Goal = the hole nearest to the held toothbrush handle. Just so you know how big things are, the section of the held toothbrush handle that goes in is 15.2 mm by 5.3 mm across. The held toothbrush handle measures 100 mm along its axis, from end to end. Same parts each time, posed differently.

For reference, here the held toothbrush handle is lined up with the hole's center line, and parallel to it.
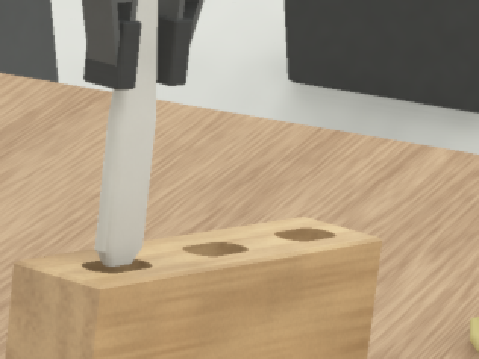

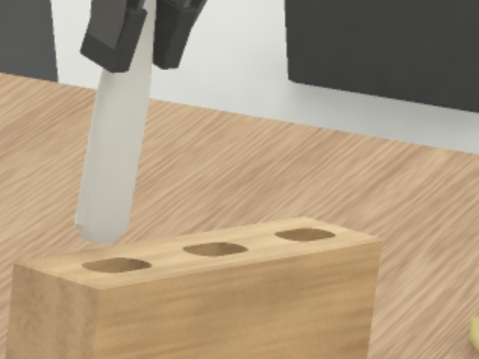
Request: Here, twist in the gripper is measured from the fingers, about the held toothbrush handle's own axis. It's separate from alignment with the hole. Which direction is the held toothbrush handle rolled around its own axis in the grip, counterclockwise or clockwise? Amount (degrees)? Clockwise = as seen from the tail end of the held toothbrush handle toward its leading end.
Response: Clockwise, 12 deg

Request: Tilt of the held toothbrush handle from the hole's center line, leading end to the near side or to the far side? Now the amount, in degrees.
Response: Near side, 5 deg

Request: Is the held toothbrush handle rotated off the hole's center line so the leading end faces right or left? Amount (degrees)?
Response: Left, 4 deg
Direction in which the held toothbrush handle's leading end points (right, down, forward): [-0.20, 0.96, 0.17]
